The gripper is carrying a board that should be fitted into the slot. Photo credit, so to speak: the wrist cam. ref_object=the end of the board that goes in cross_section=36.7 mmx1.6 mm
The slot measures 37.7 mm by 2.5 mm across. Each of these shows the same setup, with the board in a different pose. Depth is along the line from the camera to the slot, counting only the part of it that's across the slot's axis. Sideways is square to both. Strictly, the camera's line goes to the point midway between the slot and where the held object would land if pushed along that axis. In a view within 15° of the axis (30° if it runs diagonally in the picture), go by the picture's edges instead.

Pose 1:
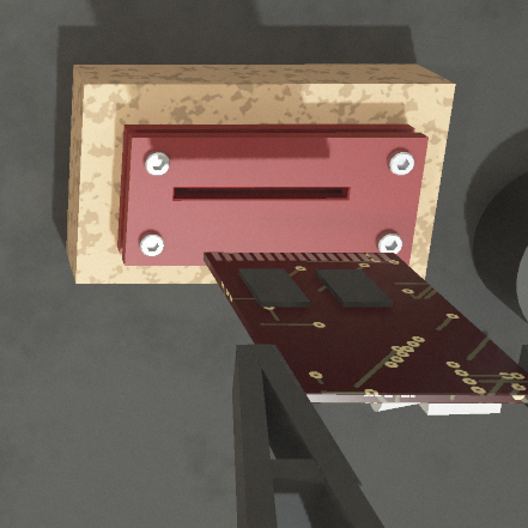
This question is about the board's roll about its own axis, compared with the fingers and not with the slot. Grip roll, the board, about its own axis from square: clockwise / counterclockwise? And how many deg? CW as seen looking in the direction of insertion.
0°

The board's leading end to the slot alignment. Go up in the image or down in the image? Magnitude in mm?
3.6 mm up

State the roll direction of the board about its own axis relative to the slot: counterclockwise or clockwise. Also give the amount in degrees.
0°

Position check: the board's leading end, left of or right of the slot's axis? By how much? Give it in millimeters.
0.0 mm

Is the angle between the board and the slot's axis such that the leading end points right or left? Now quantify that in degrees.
1° right
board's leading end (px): (298, 255)
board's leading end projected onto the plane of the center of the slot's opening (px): (259, 209)
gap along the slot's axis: 23.1 mm

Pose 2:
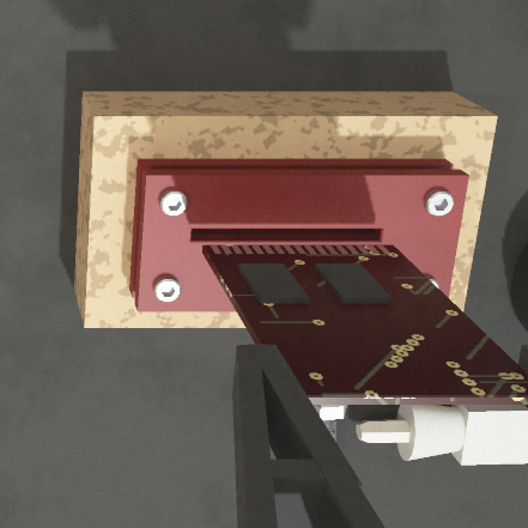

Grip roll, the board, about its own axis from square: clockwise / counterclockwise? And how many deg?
0°

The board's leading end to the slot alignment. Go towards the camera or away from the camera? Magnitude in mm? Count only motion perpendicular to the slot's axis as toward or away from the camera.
0.0 mm

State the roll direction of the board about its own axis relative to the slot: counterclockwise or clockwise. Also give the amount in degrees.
0°

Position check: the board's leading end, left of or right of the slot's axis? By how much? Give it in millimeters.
0.0 mm

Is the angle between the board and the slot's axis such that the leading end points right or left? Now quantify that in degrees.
0°
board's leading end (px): (297, 248)
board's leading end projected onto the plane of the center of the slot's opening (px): (286, 235)
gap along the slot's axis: 6.0 mm

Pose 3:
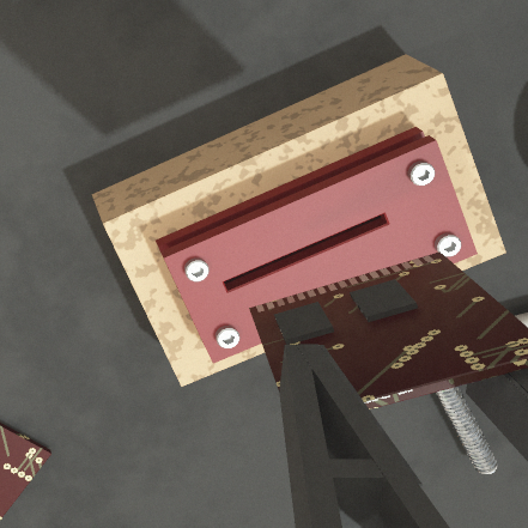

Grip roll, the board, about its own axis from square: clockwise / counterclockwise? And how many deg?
21° counterclockwise

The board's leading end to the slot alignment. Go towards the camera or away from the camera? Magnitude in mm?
6.4 mm away

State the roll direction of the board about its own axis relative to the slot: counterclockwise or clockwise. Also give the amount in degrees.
4° clockwise

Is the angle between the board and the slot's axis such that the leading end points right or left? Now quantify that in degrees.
2° right
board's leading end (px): (343, 284)
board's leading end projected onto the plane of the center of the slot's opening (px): (296, 227)
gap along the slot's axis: 26.2 mm

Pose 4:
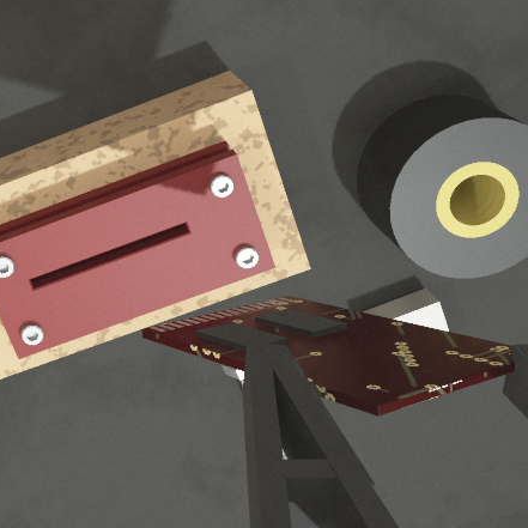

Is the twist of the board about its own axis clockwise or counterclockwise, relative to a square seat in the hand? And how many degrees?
4° counterclockwise

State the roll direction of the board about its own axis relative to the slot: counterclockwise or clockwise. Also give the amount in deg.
22° clockwise

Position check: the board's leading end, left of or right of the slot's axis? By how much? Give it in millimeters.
15.5 mm right

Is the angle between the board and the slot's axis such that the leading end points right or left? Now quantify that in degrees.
32° left
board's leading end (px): (218, 315)
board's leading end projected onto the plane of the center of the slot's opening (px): (175, 235)
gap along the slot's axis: 35.8 mm

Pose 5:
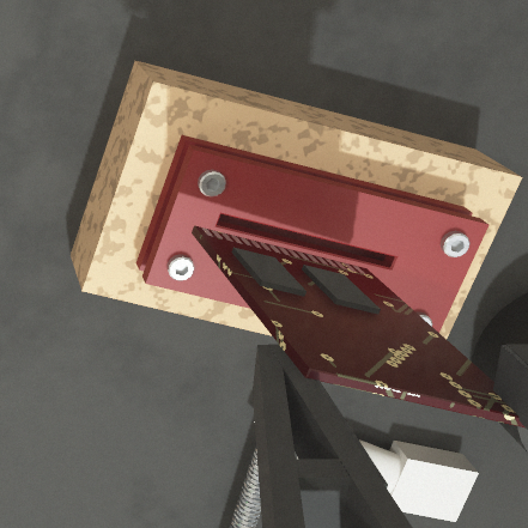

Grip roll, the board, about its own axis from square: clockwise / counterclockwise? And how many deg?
16° clockwise

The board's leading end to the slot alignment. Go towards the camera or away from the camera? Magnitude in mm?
6.8 mm away

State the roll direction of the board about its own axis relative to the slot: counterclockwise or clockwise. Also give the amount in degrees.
1° clockwise

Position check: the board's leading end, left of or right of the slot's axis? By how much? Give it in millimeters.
5.1 mm left

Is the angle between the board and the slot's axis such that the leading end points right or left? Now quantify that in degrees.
3° left
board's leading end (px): (279, 250)
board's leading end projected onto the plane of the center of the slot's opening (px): (266, 234)
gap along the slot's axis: 7.4 mm

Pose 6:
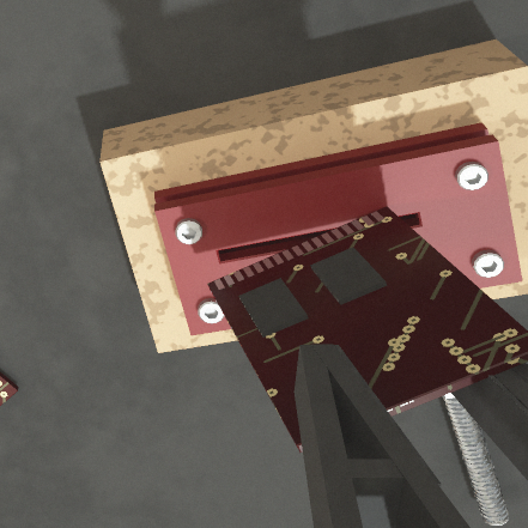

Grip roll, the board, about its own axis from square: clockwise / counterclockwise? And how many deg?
26° counterclockwise

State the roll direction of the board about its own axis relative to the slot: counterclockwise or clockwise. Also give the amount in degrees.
8° counterclockwise

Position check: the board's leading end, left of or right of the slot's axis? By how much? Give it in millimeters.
4.0 mm left

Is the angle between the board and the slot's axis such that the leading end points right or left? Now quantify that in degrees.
12° left
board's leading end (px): (296, 248)
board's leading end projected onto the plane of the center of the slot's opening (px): (294, 238)
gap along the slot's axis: 3.9 mm

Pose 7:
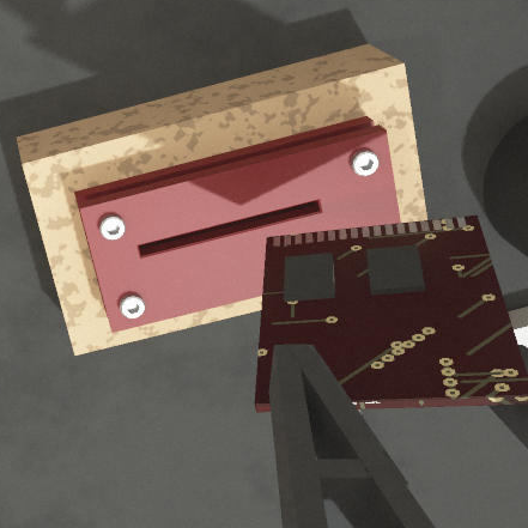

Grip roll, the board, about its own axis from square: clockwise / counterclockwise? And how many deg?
19° counterclockwise

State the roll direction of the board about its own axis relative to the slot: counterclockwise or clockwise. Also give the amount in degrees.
2° counterclockwise

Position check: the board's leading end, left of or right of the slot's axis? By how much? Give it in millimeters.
20.5 mm right

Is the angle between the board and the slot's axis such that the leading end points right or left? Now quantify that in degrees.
19° right
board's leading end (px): (368, 229)
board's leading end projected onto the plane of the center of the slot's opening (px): (335, 198)
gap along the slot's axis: 15.5 mm
